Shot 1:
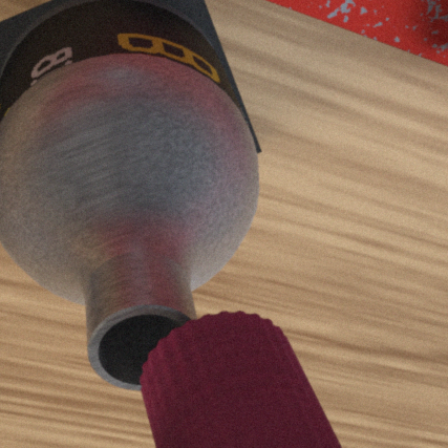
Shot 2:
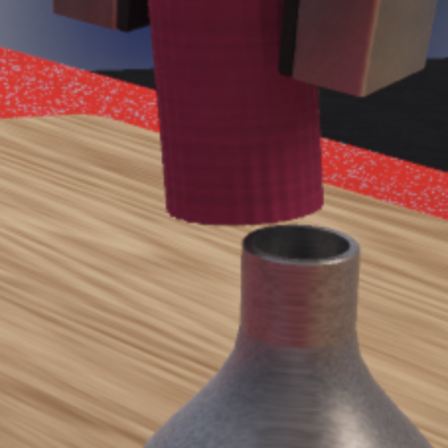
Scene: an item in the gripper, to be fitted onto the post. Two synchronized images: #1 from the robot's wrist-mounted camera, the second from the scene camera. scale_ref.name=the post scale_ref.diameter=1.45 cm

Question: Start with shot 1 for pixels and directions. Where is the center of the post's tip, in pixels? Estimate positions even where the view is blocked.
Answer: (145, 350)
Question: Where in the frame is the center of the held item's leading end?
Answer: (216, 369)
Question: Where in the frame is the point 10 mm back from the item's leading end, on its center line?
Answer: (240, 435)
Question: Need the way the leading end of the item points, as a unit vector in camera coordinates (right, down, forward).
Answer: [-0.18, -0.50, 0.85]
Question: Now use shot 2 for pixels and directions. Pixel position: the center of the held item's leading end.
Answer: (245, 206)
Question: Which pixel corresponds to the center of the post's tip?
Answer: (301, 242)
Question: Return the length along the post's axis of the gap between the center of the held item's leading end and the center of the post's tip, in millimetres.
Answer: 2.5
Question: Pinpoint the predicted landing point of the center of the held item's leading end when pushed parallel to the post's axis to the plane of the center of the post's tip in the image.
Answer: (245, 226)
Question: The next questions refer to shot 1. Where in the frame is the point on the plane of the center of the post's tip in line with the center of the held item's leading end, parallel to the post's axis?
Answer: (212, 355)
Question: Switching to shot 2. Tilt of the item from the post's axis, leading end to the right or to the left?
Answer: Right
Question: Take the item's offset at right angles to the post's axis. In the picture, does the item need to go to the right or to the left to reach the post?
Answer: It needs to go to the right.
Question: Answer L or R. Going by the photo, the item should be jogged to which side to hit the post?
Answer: R
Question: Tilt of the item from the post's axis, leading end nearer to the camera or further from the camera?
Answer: Nearer
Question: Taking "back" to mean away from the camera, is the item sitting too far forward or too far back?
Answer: too far back
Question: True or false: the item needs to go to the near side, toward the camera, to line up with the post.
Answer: True
